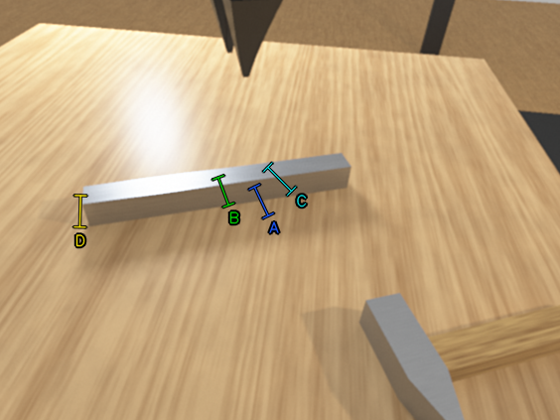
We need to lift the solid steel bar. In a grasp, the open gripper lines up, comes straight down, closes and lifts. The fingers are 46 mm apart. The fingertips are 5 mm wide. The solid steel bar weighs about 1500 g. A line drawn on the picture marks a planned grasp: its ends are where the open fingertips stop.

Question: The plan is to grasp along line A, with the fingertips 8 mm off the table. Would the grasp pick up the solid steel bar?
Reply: No
